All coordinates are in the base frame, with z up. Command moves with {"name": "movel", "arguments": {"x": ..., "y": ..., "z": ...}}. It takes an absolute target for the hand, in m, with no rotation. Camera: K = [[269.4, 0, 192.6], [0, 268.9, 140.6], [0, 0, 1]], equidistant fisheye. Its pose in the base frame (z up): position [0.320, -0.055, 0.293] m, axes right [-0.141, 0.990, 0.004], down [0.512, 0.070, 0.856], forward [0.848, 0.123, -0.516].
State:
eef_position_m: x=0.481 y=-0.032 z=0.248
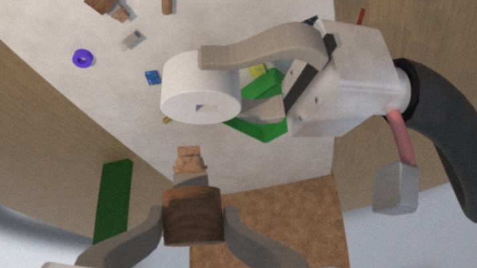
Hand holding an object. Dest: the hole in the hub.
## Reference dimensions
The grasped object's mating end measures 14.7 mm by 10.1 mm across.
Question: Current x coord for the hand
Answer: 0.481 m
